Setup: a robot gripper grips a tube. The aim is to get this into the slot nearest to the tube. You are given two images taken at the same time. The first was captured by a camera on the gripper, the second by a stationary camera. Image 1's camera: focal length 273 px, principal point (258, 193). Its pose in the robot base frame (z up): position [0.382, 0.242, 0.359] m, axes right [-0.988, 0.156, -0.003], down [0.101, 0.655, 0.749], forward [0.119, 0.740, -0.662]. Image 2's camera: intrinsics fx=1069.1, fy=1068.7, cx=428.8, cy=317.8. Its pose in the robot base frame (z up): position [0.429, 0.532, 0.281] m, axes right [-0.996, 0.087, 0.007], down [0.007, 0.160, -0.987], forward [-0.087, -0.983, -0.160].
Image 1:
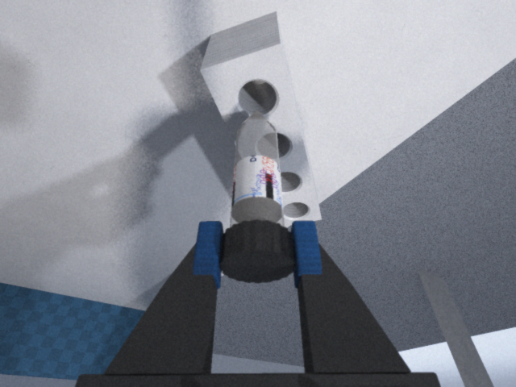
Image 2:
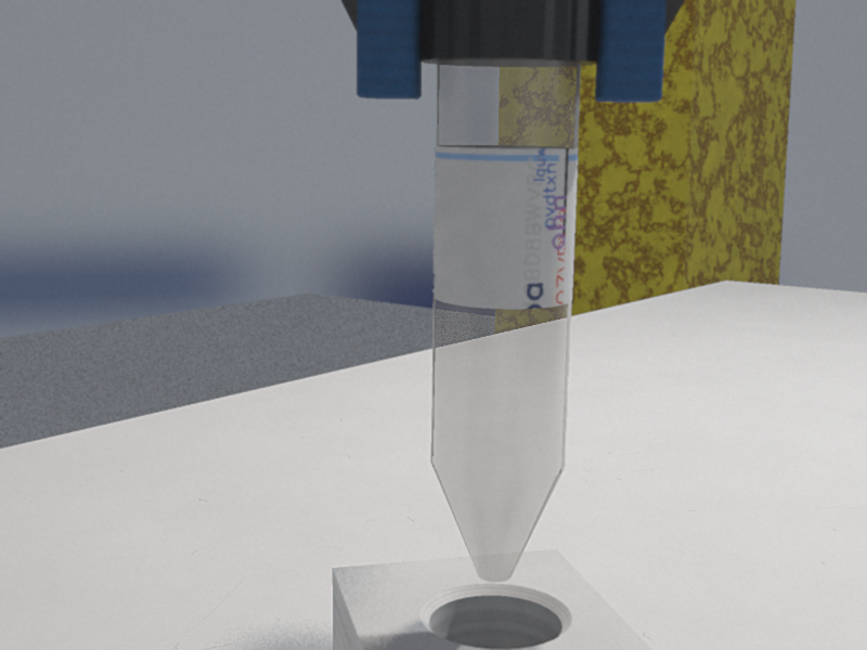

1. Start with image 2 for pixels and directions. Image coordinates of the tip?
(494, 575)
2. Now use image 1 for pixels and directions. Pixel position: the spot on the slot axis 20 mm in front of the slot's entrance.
(257, 116)
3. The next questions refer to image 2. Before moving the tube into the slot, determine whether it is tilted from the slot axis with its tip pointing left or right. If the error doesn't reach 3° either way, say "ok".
ok
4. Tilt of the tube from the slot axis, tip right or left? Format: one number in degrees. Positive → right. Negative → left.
-1
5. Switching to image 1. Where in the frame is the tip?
(256, 115)
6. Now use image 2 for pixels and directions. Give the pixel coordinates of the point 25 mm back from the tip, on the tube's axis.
(498, 448)
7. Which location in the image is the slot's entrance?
(495, 614)
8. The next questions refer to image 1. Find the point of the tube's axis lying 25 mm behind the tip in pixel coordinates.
(256, 139)
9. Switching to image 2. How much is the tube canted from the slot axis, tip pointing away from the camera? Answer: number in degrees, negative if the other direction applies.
+1
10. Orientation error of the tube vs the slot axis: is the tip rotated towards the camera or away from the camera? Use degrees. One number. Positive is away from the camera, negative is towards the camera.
+1
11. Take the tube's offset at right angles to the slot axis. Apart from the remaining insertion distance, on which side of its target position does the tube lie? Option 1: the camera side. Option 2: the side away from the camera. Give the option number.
1
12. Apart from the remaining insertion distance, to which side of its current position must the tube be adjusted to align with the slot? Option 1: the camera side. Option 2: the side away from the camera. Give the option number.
2
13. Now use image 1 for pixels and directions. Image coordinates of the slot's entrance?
(257, 100)
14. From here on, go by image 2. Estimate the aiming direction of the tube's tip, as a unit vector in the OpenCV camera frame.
[-0.01, 0.98, 0.18]
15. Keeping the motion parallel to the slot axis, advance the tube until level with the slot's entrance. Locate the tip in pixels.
(493, 625)
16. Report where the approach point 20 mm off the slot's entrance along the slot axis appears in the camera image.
(497, 516)
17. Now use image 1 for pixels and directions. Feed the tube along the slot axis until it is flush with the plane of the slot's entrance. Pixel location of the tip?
(256, 106)
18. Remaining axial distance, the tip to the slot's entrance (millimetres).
10.1 mm
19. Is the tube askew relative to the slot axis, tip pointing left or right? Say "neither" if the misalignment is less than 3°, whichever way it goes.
neither
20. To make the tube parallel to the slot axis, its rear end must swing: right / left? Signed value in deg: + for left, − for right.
+1
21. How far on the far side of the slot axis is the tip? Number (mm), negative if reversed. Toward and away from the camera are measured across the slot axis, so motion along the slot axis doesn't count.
+5.0
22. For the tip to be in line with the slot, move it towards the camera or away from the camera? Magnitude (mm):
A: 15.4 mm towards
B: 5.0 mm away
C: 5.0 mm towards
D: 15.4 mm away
C
